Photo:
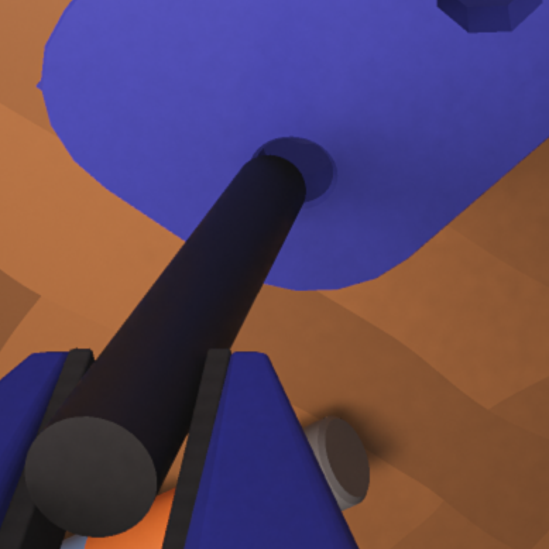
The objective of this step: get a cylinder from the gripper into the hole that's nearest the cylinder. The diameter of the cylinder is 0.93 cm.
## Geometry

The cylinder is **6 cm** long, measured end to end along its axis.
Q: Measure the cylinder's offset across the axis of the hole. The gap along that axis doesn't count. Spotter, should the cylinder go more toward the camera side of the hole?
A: Yes
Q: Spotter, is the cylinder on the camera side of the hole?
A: No
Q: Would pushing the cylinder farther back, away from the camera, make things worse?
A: Yes
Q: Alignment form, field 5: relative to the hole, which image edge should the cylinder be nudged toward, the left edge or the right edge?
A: Right edge
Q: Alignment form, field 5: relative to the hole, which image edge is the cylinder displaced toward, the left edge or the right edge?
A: Left edge
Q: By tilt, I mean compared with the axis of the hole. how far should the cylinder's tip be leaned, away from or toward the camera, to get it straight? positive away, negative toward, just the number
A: -15.6°
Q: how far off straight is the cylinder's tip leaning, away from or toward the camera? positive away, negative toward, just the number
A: +15.6°
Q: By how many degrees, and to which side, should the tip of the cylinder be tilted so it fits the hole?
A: 6.7° to the left
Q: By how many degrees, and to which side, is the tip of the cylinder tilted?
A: 6.7° to the right
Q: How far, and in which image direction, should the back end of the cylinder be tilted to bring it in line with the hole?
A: 6.7° to the right
